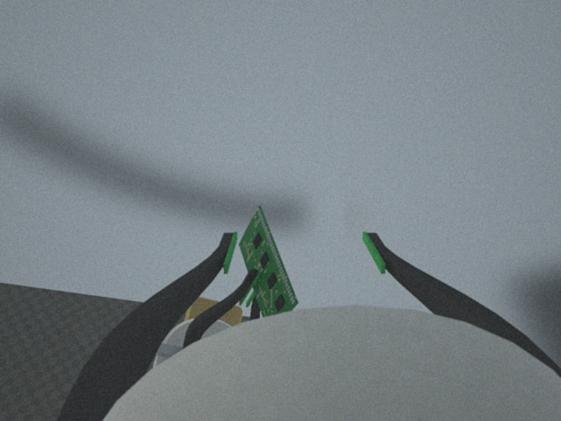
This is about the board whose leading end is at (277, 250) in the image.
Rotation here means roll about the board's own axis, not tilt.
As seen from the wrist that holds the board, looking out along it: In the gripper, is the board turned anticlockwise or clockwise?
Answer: Clockwise
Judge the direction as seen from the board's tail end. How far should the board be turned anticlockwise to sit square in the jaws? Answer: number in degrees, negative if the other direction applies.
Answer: +23
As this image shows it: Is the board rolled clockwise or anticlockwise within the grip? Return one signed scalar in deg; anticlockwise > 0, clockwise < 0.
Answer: +23
